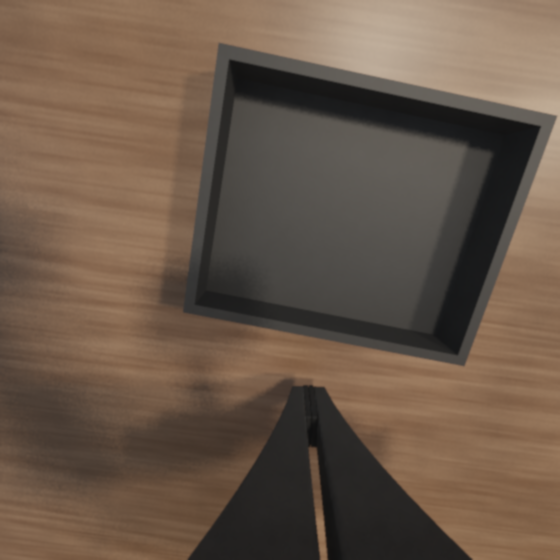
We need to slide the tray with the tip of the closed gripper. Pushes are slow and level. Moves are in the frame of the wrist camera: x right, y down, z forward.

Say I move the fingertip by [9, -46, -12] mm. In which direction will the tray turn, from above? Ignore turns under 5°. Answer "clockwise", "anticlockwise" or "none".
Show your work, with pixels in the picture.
The push goes from [307, 398] to [332, 292].
In the picture, it goes mostly up.
The center of mass is at [347, 218]. Projected to the push's height, it's at [351, 220].
The push's line passes through the center of mass.
Pushing up, through the center of mass, slides it with almost no turn.
Answer: none
